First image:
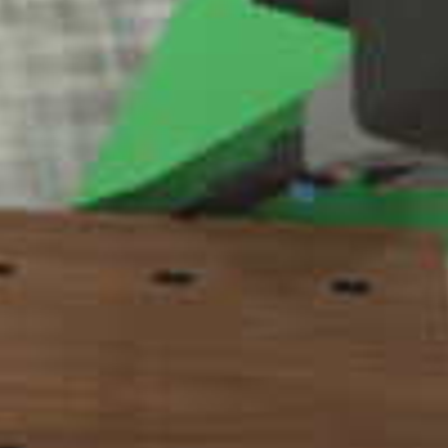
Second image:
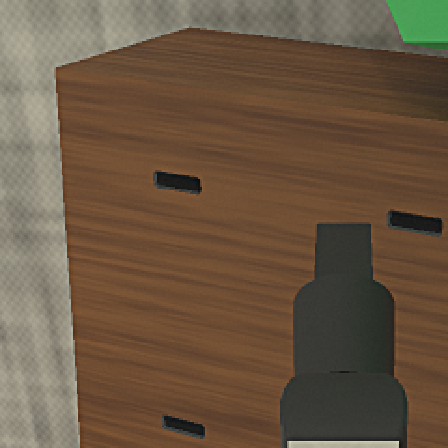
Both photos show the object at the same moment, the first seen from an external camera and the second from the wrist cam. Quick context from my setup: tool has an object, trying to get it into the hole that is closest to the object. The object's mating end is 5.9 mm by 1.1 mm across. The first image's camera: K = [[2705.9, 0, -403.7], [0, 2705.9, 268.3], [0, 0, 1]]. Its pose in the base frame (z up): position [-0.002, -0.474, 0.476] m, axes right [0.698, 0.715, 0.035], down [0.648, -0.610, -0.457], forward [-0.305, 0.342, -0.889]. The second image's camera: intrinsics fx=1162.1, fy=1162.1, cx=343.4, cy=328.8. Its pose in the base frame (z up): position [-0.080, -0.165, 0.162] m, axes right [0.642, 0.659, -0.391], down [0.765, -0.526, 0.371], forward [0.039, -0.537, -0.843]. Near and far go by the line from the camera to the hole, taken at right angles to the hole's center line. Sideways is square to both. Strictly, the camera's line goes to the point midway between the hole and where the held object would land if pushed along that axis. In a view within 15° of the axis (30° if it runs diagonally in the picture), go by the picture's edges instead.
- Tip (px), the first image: (176, 217)
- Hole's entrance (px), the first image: (173, 278)
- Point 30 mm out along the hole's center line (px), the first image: (211, 200)
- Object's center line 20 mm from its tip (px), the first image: (246, 186)
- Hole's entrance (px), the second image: (414, 223)
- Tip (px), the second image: (343, 227)
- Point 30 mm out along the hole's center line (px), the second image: (312, 312)
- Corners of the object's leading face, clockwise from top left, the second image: (316, 222), (371, 222), (371, 232), (316, 232)
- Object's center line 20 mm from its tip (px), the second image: (343, 330)
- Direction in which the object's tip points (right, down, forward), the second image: [0.00, -0.56, 0.83]
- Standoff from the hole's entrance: 15.9 mm
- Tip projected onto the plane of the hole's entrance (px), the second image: (395, 188)
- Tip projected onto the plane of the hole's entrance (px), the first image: (157, 258)
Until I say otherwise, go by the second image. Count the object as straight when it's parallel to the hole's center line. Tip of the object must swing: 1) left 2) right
2
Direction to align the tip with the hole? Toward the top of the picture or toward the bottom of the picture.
Down
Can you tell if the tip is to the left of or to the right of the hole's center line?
Left
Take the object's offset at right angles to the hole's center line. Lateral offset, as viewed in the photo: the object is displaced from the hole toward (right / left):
Left
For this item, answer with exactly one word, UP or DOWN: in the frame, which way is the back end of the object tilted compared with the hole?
DOWN
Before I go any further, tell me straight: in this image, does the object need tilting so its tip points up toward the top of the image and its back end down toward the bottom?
No
